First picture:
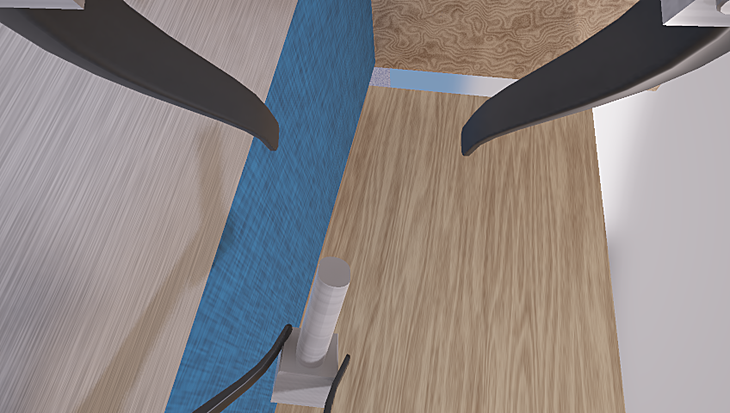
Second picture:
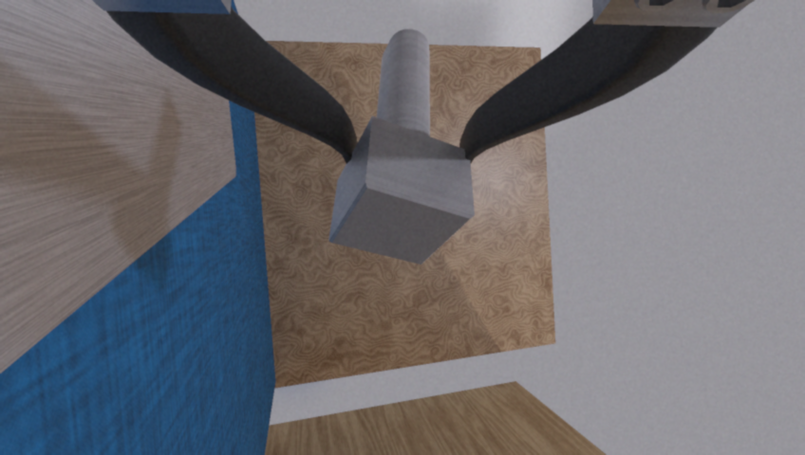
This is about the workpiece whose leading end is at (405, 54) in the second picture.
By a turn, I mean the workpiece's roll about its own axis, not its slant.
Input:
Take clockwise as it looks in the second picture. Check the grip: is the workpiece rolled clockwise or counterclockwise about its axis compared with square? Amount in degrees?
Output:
24 degrees clockwise

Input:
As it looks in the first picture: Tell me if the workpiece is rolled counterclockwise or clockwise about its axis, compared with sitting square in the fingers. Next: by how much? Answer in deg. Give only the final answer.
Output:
24 degrees counterclockwise

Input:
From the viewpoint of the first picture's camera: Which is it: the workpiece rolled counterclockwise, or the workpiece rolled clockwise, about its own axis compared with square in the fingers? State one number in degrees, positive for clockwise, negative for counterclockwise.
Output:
-24

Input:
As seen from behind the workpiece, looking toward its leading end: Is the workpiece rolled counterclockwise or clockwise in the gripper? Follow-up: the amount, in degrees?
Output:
24 degrees clockwise
